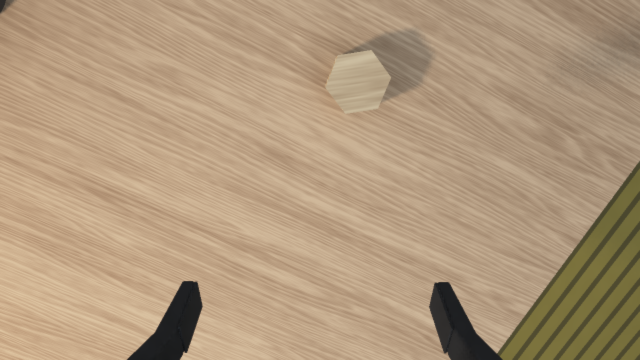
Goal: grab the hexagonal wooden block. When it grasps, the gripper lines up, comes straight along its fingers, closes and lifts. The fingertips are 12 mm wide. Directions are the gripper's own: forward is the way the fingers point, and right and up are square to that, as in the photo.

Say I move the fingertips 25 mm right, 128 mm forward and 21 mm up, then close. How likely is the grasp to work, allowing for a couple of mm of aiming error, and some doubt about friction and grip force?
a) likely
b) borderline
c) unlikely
b
